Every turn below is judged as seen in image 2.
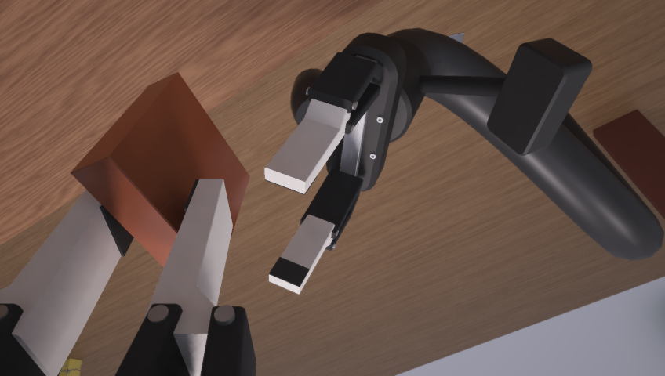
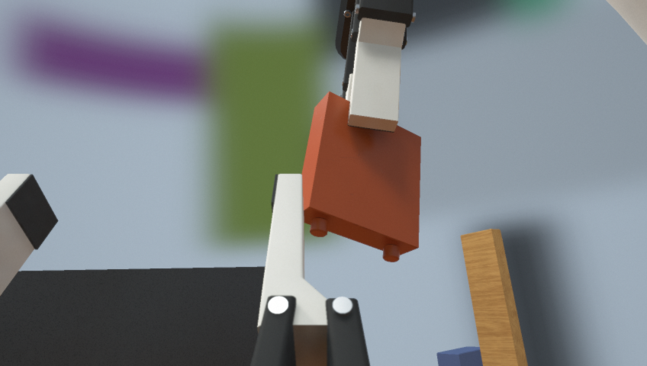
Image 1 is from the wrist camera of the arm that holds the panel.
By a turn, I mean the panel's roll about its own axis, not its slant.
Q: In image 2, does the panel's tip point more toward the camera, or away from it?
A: Toward
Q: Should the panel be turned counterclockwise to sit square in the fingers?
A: Yes
